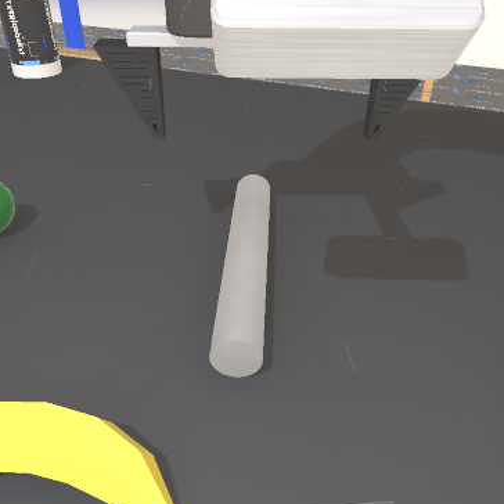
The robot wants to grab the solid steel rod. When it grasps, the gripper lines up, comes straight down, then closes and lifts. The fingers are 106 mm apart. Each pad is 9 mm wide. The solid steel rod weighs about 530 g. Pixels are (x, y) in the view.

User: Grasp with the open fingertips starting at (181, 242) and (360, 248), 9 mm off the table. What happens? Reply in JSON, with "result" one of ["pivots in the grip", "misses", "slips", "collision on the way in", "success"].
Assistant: {"result": "success"}
